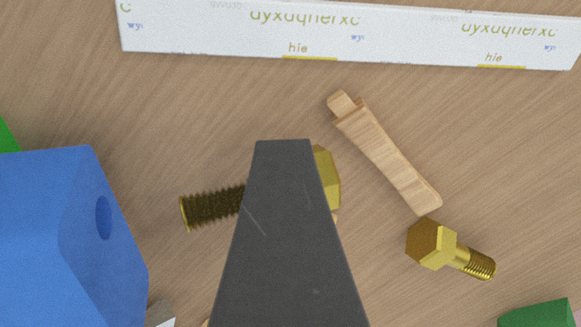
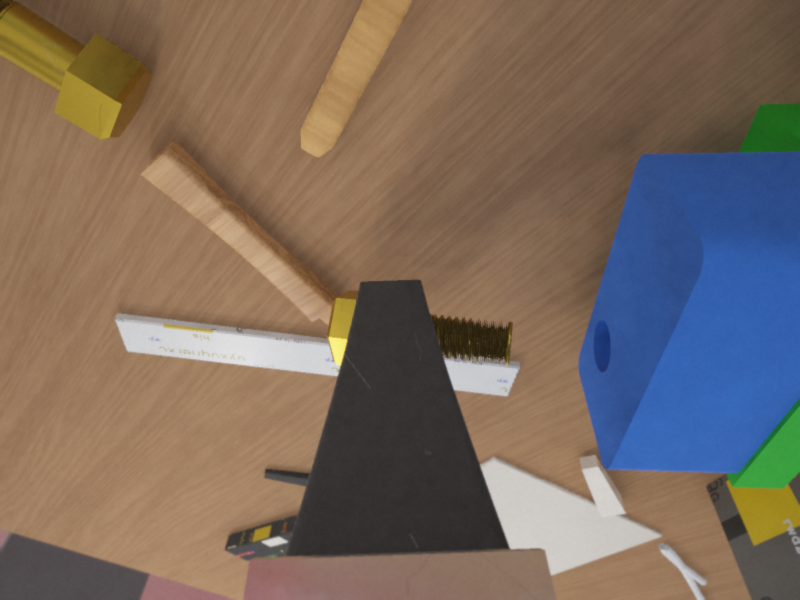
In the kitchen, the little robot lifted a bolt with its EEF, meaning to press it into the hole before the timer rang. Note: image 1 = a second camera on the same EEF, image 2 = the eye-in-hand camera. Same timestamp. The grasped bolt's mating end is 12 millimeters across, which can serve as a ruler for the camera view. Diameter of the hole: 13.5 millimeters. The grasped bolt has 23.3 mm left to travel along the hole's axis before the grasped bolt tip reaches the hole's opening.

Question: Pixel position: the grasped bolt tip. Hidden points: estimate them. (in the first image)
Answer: (183, 214)
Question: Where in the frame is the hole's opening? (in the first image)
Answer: (104, 217)
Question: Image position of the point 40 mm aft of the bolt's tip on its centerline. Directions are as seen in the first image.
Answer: (310, 180)
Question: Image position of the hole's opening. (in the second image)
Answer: (601, 346)
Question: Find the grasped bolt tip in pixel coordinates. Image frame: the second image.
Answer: (511, 343)
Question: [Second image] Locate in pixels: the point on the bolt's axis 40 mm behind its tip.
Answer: (363, 328)
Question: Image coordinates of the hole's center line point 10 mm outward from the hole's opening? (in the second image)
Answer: (562, 345)
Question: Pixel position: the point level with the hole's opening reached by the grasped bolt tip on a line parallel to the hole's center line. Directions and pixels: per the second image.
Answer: (603, 344)
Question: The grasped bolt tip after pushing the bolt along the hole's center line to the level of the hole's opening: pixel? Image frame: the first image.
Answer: (105, 223)
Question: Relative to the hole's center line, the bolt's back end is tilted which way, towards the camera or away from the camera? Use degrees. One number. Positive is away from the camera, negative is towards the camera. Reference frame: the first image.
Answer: 5
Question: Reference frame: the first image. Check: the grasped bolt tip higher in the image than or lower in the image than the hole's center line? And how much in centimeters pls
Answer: lower, 0.16 cm
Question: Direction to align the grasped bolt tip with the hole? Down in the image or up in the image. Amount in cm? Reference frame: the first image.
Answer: up, 0.16 cm
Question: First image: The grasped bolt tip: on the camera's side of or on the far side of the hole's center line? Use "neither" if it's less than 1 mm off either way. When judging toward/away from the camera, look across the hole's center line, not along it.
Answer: neither
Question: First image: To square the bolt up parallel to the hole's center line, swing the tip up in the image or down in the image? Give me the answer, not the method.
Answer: up
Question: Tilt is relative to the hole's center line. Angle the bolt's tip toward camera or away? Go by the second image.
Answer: away
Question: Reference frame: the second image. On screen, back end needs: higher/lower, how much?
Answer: Lower, 5°
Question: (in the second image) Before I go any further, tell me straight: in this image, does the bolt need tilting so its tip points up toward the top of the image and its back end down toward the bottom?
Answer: Yes
